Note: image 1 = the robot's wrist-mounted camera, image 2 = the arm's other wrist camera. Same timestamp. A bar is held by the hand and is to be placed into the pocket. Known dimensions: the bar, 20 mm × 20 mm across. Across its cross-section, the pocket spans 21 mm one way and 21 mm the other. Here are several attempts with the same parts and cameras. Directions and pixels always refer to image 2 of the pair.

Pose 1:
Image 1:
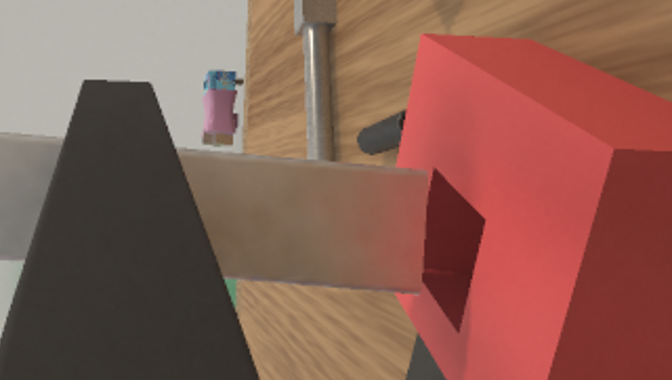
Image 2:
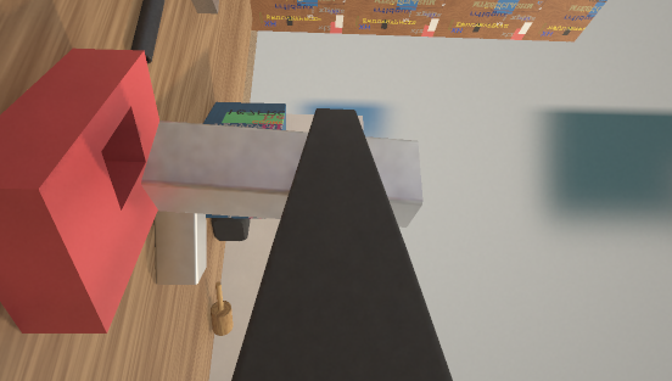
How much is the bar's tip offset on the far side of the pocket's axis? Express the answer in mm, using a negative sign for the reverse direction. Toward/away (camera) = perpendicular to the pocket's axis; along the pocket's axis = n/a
+2.1
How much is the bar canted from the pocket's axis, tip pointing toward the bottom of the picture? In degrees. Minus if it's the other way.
-3
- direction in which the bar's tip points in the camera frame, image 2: [-1.00, -0.08, -0.05]
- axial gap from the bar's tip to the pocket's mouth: 8.8 mm

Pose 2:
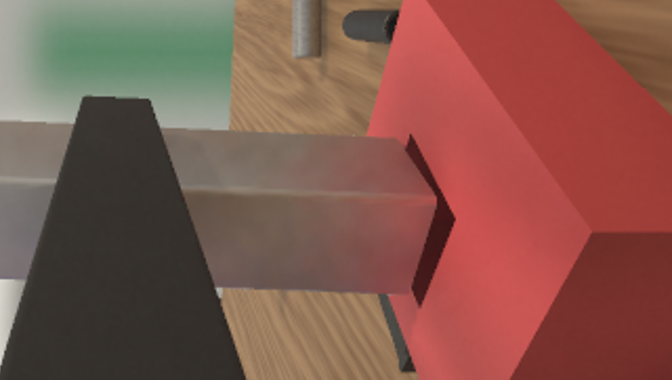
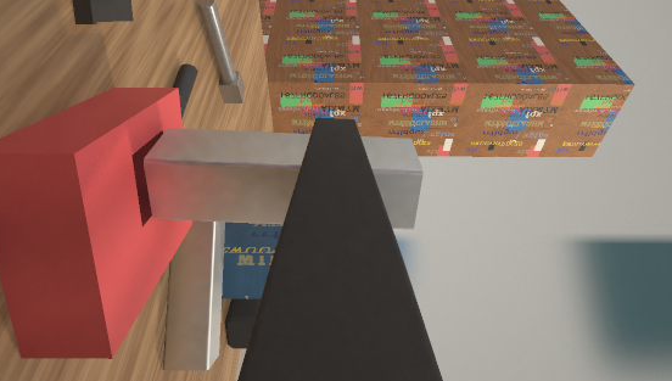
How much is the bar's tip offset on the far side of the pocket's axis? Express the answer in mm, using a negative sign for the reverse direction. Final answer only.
+1.4
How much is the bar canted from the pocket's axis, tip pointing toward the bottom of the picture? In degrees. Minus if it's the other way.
-2
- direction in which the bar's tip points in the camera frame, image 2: [-1.00, -0.04, -0.02]
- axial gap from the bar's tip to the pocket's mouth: 1.8 mm

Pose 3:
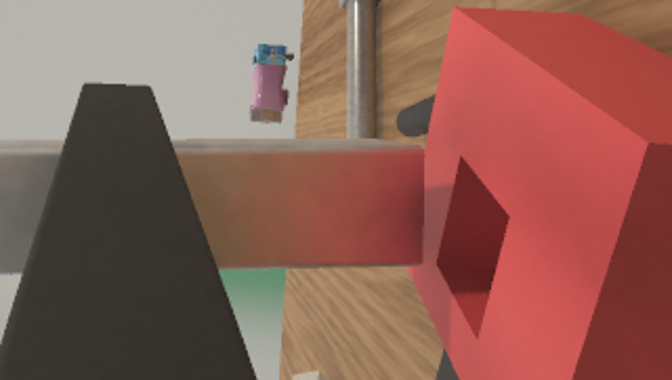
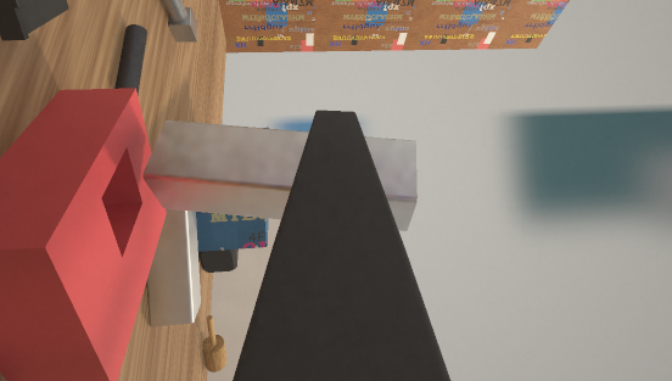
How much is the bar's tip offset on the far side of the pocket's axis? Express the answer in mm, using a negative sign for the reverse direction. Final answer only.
+11.0
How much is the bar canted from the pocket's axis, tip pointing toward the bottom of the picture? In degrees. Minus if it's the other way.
-8
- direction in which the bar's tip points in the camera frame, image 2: [-1.00, -0.08, 0.06]
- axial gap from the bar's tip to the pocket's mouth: 7.8 mm

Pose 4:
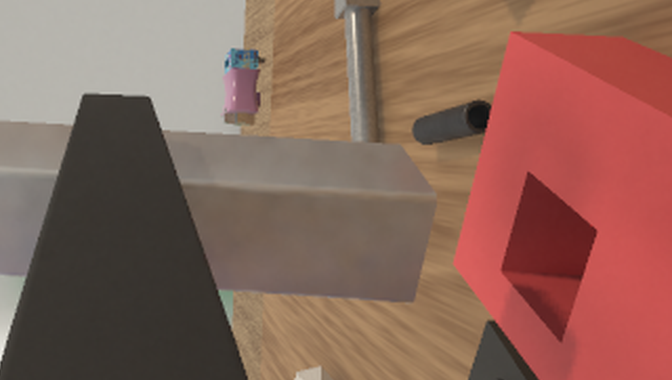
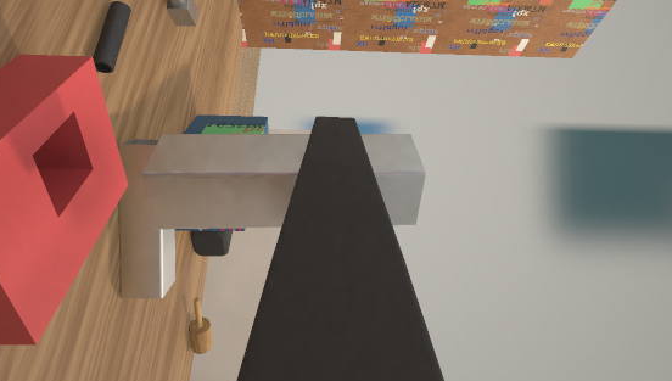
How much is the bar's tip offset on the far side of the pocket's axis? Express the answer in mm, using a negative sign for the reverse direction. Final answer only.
+2.9
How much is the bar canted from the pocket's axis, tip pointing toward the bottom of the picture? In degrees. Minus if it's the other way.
+2
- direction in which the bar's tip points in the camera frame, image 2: [-1.00, 0.00, -0.07]
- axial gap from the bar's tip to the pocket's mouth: 24.7 mm

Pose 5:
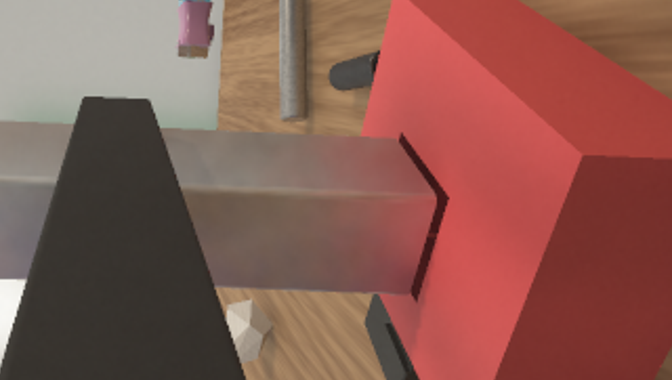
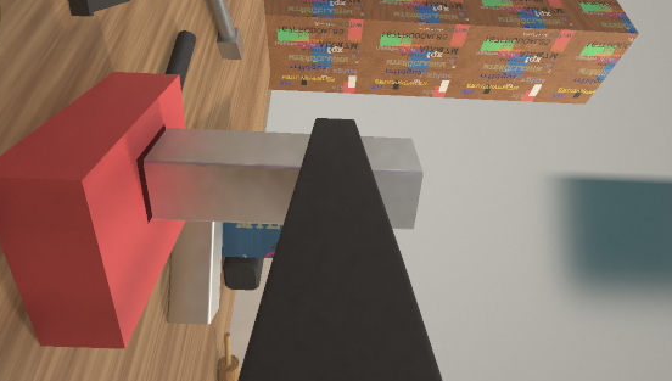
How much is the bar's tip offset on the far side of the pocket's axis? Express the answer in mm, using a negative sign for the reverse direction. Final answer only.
0.0
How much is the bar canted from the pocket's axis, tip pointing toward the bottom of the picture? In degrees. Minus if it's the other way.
0
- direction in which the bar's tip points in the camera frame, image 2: [-1.00, -0.04, -0.02]
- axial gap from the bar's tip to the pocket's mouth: 1.4 mm

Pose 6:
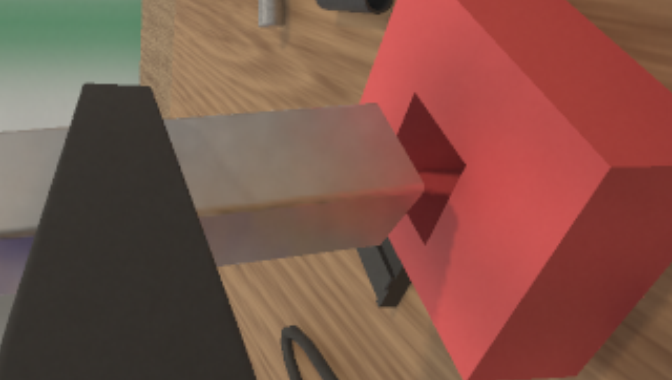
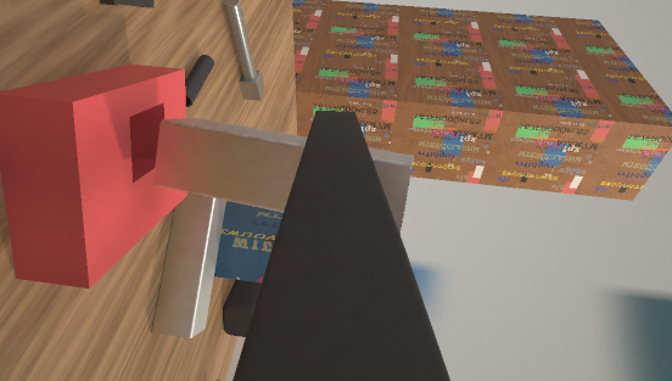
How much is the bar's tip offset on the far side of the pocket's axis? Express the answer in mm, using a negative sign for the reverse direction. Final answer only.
-2.1
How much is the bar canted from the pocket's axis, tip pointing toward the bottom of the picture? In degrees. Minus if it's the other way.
-4
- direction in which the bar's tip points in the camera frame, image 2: [-0.97, -0.16, 0.20]
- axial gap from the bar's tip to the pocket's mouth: 10.3 mm
